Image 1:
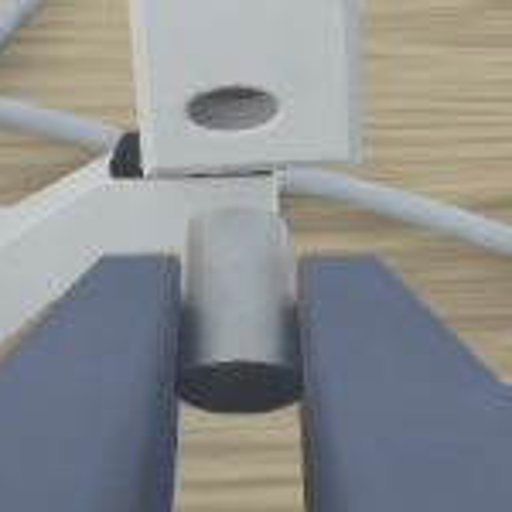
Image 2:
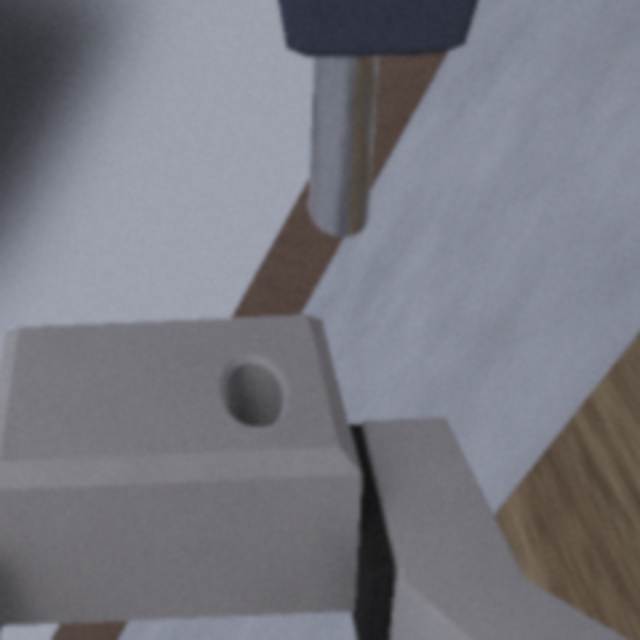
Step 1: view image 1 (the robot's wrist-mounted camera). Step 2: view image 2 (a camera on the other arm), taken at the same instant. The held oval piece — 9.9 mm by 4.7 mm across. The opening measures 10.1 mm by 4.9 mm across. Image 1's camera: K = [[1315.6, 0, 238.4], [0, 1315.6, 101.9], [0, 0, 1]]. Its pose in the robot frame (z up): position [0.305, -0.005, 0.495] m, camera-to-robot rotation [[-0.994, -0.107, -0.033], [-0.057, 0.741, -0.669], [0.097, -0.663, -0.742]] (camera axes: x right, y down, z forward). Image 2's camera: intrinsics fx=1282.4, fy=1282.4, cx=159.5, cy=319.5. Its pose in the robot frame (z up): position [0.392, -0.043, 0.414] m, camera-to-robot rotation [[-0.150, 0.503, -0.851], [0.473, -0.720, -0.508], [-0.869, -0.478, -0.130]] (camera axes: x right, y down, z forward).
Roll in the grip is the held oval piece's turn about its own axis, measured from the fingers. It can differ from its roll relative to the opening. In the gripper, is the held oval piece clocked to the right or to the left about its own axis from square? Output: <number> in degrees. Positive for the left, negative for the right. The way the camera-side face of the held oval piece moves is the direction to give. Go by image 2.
0

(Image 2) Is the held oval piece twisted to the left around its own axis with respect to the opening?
yes

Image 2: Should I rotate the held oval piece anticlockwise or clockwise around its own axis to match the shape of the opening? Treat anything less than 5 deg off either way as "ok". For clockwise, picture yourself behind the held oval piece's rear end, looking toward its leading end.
ok

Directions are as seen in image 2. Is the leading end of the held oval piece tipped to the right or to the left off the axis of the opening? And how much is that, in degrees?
left, 1 deg

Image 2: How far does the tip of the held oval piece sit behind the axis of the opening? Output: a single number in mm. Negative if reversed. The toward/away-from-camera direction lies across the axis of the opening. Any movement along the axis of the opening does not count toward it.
0.8
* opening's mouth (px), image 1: x=233, y=111
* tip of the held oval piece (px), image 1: x=236, y=228
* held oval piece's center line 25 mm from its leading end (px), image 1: x=239, y=356
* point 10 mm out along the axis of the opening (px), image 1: x=232, y=141
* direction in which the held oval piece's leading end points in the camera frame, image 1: [-0.01, -0.31, 0.95]
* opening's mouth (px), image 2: x=254, y=389
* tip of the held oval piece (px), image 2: x=338, y=209
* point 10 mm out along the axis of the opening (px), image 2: x=254, y=286
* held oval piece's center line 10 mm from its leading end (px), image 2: x=344, y=87
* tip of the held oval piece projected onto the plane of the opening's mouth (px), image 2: x=332, y=386
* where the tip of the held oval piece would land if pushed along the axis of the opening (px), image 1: x=236, y=169
